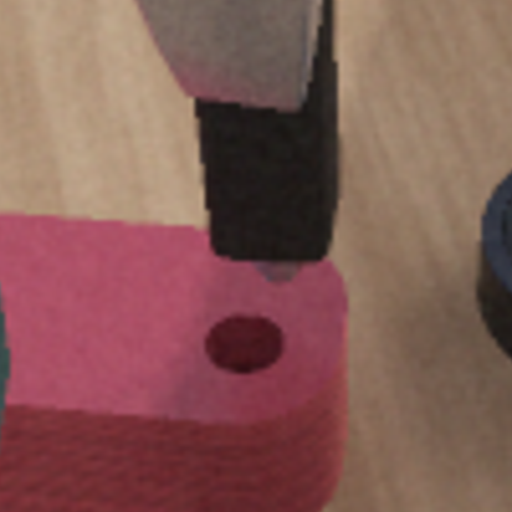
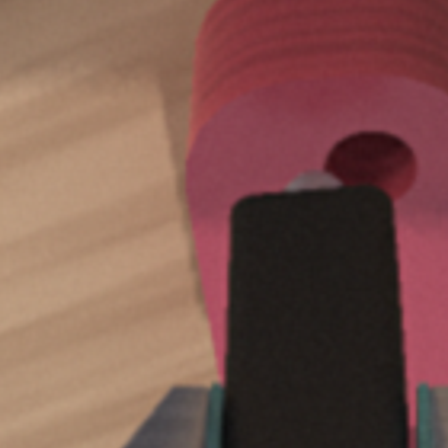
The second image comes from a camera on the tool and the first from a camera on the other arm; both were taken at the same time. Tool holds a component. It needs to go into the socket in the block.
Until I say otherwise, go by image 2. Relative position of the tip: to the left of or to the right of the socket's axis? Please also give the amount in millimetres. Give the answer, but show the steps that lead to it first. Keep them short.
Tip at (314, 188), socket at (370, 169)
Gap along the axis ≈ 7.0 mm
Pushed straight in, it lands at (314, 143)
Its miss has a component of 55.5 px to the left
Scale that way ≈ 10.62 px/mm
Offset = 55.5 / 10.62 = 5.2 mm
=> Left, 5.2 mm

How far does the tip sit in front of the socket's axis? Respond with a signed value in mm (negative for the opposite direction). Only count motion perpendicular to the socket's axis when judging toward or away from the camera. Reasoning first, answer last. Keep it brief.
Image 2: tip at (314, 188), socket at (370, 169)
Image 1: tip at (280, 269), socket at (244, 343)
Let g be the gap along the axis, d the offset away from image 2's camera, and s the offset to the right in image 2
s ≈ -5.2 mm
In image 2 it looks 1.5 mm out along the axis: 0.59 g + 0.81 d + 0.02 s = 1.5
In image 1 it looks 4.4 mm across the axis (right is positive): -0.96 d - 0.28 s = 4.4
Solving: g = 6.9 mm, d = -3.1 mm
=> 3.1

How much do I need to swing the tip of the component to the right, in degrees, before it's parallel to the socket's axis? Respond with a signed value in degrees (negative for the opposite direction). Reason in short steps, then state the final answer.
Tip at (314, 188)
30 mm back along its center line: (318, 417)
If it were straight, that would be at (315, 413)
The difference has a component of 3.5 px to the right
At about 12.53 px/mm, that's 3.5 / 12.53 = 0.3 mm
Its back end leans asin(0.3 / 30) = 1° that way, so its tip points to the left
=> 1

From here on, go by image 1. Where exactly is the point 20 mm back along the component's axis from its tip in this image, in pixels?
(270, 130)

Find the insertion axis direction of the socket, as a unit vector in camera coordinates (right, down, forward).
[0.04, 0.71, 0.70]

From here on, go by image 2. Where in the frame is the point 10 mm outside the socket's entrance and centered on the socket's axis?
(373, 234)

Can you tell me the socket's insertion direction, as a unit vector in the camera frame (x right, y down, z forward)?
[0.00, -0.66, 0.75]

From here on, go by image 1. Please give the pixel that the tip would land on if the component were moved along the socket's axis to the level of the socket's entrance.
(282, 313)

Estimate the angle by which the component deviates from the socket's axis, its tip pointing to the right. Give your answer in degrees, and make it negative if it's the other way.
1
